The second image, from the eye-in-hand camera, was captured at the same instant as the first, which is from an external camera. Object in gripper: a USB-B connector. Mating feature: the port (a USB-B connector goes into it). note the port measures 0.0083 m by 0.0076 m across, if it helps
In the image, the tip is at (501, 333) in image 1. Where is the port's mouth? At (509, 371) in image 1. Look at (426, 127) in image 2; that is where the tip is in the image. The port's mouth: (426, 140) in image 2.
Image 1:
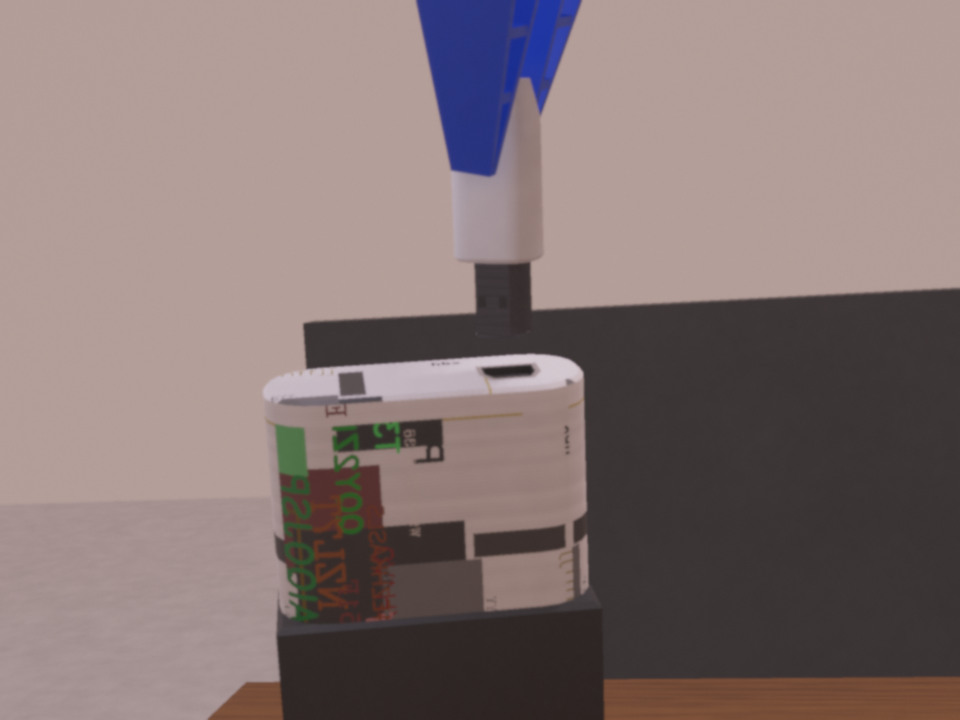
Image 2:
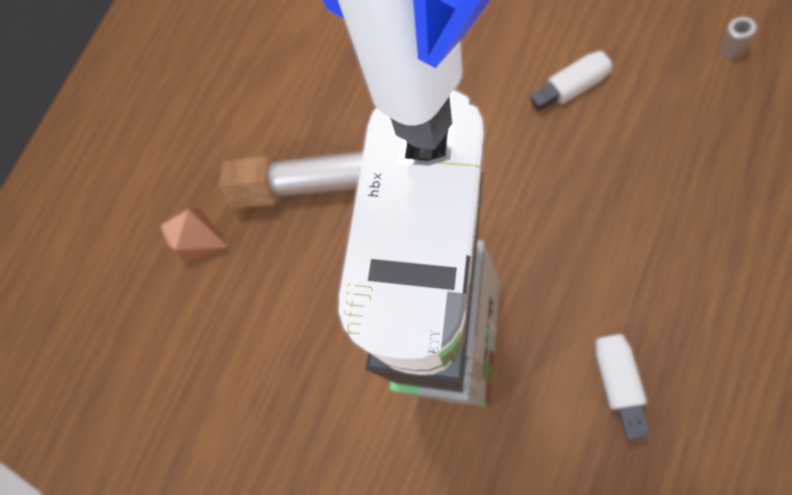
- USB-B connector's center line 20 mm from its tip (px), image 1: (497, 208)
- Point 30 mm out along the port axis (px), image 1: (502, 185)
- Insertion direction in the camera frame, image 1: [0.04, 0.97, 0.24]
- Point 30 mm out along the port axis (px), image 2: (412, 27)
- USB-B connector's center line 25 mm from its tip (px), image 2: (405, 24)
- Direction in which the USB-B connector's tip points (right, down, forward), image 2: [0.16, 0.31, 0.94]
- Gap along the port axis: 6 mm
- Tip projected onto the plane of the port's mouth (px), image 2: (428, 146)
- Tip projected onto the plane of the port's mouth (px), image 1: (503, 372)
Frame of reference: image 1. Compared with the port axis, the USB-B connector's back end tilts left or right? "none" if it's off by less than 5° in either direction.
none
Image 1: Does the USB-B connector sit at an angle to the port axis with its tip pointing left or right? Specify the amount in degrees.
0°
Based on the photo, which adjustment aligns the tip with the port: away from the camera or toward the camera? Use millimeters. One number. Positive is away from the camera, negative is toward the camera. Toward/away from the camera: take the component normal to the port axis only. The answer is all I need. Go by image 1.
1
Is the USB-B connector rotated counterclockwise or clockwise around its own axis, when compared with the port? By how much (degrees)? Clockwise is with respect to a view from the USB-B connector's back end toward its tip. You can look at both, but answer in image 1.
Clockwise, 28°
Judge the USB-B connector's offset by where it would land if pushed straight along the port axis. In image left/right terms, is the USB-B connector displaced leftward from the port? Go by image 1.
Yes
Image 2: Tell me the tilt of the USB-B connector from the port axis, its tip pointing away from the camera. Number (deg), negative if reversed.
-1
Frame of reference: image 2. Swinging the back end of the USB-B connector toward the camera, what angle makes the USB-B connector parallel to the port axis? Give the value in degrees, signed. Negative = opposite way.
1
